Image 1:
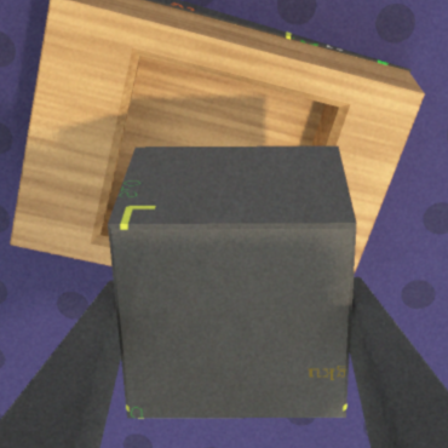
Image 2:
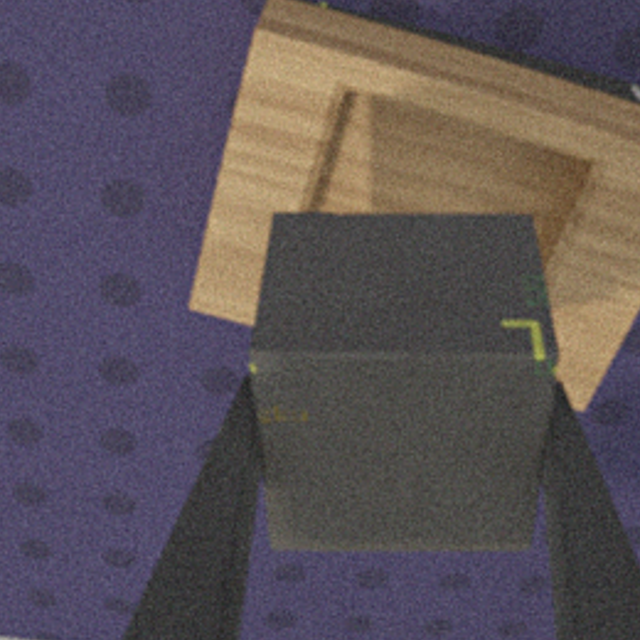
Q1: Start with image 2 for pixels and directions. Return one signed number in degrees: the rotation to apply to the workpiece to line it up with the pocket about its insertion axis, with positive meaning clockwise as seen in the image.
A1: 16

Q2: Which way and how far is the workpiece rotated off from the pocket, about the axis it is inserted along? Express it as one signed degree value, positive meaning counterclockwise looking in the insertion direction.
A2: +16°

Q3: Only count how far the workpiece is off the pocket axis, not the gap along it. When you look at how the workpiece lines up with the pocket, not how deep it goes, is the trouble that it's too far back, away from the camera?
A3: No

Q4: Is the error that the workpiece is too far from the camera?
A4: No

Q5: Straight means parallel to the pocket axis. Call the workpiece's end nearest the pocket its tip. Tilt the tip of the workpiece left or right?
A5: Right

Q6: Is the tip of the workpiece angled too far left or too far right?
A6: Too far left

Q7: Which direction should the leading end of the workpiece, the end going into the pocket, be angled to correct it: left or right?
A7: right

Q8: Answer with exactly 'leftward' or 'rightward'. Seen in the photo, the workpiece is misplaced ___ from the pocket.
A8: leftward
